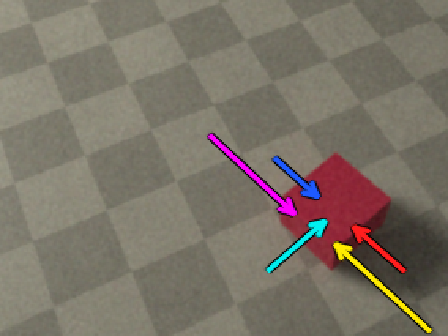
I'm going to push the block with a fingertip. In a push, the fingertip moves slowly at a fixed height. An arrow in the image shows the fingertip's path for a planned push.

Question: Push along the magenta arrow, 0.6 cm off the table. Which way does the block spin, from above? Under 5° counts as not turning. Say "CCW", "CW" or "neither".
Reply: CCW
